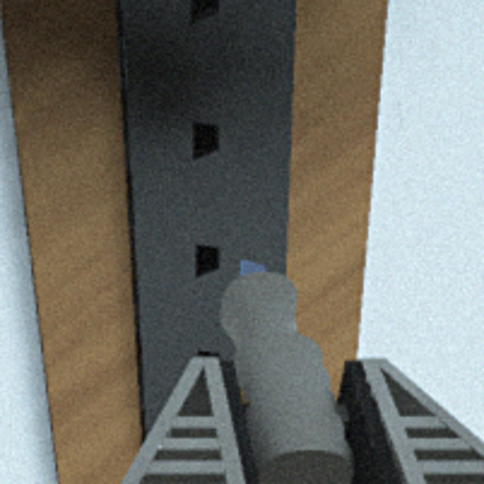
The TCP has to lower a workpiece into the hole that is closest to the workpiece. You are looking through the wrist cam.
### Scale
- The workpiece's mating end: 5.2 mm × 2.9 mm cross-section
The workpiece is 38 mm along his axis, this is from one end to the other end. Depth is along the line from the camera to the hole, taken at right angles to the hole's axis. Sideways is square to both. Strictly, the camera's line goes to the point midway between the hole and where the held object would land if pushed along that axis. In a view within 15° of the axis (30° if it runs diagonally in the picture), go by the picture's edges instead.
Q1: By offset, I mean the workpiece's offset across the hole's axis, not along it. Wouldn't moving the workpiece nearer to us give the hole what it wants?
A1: Yes
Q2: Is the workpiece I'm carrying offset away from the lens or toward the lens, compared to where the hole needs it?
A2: It's offset away from the lens.
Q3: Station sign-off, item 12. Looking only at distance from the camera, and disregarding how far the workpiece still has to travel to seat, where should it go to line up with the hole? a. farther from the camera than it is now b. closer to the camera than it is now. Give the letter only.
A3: b
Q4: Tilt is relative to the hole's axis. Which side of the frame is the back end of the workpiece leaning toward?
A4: Left
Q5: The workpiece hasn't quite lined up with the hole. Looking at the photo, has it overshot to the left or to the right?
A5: It has overshot to the left.
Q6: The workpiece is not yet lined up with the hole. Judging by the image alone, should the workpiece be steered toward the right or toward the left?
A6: Toward the right
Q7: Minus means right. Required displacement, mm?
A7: -1.6 mm
